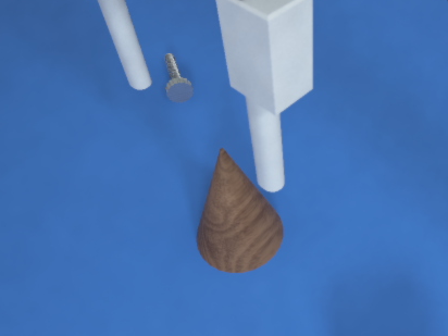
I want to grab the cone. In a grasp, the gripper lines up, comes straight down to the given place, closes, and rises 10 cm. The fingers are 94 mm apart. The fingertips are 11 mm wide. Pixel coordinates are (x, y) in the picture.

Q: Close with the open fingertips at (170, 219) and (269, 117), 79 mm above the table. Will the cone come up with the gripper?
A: Yes
